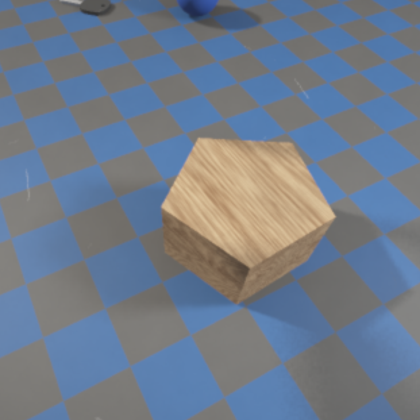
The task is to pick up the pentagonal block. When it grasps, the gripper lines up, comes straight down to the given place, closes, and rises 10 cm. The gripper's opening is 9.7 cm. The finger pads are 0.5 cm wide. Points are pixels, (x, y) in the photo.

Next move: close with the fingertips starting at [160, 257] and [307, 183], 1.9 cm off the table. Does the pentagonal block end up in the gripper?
Yes.
